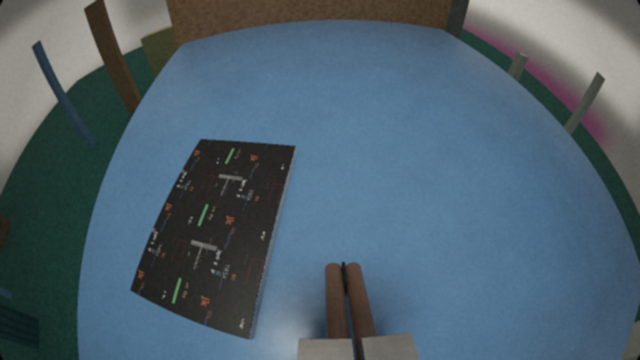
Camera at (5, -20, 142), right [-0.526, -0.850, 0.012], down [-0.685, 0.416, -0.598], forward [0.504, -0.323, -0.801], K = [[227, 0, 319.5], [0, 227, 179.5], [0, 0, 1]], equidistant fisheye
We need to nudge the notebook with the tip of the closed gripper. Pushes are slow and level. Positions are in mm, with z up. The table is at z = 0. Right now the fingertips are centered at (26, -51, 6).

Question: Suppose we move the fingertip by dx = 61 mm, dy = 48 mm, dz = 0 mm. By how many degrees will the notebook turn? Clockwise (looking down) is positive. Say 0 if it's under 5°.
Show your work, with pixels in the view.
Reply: The push goes from (342, 268) to (233, 227).
In the view, it goes mostly left.
The center of mass is at (214, 218).
The push's line passes through the center of mass.
Pushing left, through the center of mass, slides it with almost no turn.
Answer: 0

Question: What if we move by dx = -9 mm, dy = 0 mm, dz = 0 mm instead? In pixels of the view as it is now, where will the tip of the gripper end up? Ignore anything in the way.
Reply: (350, 279)

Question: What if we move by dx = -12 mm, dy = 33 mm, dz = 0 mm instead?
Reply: (306, 313)
